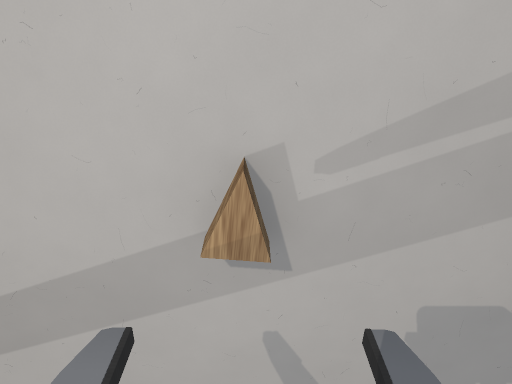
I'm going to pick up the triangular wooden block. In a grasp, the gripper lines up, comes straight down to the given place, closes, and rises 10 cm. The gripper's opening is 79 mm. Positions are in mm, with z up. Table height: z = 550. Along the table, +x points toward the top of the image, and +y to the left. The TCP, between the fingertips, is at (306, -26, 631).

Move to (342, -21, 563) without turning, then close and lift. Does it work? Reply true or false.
true

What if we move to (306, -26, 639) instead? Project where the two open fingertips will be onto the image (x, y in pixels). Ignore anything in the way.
(126, 351) and (369, 353)

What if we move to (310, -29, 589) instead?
(168, 254) and (344, 256)

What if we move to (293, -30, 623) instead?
(155, 343) and (361, 344)

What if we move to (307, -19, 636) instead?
(105, 343) and (344, 345)

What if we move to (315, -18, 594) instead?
(139, 251) and (322, 253)

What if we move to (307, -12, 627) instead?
(96, 322) and (319, 324)
